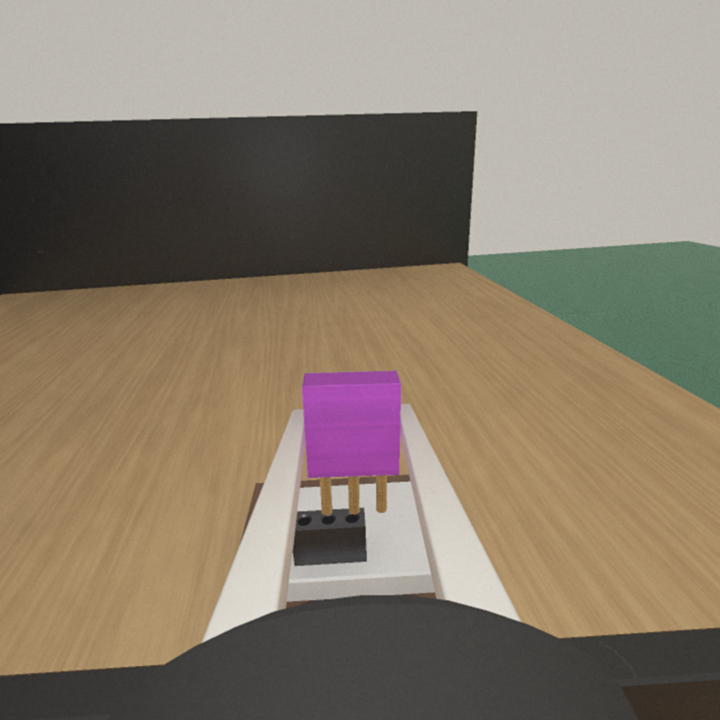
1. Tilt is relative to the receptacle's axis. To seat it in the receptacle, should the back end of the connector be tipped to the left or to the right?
left
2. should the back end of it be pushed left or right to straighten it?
left
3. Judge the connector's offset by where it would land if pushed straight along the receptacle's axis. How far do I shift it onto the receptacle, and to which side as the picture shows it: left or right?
8 mm to the left
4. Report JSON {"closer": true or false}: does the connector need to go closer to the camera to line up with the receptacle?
{"closer": false}
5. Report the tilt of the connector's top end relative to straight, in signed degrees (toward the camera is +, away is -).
-3°
